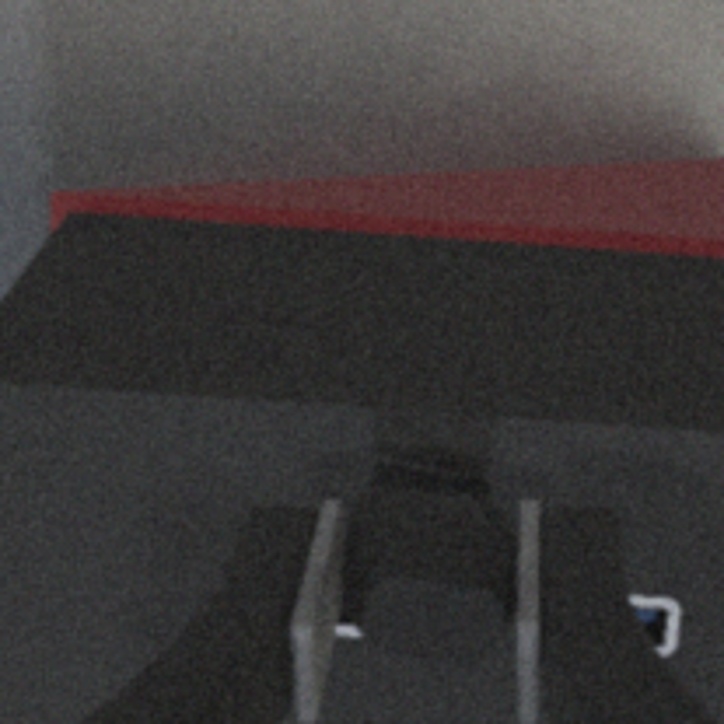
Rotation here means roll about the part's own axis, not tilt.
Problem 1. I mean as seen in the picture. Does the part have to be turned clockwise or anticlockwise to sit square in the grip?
Anticlockwise

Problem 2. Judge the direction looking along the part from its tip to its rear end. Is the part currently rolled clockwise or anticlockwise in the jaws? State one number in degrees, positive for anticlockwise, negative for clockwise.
+12

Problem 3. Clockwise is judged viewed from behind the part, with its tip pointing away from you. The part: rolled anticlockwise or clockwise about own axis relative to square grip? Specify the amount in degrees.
12° clockwise

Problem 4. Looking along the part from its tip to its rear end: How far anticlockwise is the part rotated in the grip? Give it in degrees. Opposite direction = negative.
+12
